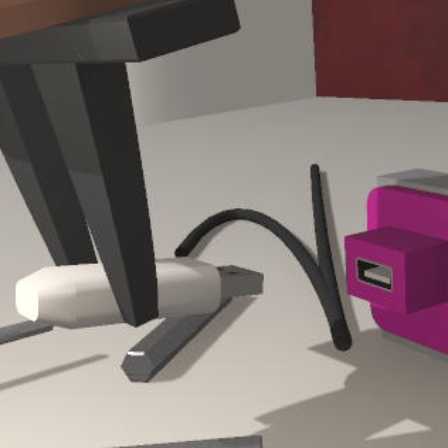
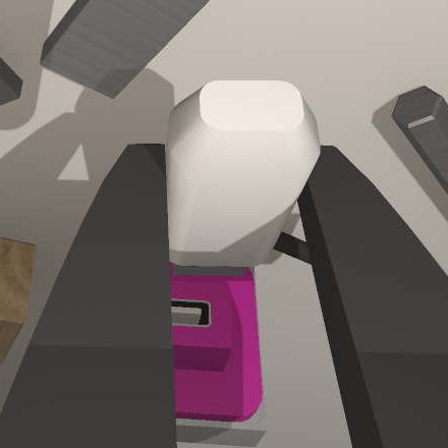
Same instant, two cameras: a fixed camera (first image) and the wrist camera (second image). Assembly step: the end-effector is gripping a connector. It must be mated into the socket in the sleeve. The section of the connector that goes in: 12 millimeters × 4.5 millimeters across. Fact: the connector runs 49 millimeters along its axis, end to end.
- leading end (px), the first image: (248, 279)
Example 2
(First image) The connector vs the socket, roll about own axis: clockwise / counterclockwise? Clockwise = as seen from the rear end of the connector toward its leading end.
counterclockwise
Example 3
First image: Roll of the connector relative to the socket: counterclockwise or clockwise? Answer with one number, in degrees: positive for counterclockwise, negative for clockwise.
2
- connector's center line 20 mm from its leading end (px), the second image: (220, 216)
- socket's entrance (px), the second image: (179, 312)
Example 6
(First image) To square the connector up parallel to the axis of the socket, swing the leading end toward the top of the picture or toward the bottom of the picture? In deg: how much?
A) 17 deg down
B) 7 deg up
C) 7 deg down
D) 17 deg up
B
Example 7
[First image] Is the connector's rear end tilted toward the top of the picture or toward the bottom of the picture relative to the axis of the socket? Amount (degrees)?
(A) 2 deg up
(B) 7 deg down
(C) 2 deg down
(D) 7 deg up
D
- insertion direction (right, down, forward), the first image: [0.80, -0.20, 0.57]
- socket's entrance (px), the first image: (374, 274)
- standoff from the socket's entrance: 34.0 mm
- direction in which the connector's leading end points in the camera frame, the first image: [0.78, -0.07, 0.63]
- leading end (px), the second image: (207, 263)
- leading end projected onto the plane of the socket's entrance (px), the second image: (187, 338)
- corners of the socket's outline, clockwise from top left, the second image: (151, 299), (208, 303), (209, 325), (150, 321)
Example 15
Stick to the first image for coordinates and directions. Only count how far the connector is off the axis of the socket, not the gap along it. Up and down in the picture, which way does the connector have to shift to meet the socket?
Down
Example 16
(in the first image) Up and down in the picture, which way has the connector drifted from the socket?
Up
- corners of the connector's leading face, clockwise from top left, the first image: (233, 264), (264, 273), (263, 294), (232, 284)
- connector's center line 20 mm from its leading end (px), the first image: (167, 287)
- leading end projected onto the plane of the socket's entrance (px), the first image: (368, 249)
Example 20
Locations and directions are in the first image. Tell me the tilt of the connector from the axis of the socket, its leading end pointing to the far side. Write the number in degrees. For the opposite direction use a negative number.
5
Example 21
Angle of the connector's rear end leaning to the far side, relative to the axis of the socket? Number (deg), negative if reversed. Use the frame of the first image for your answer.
-5
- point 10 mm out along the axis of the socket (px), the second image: (184, 292)
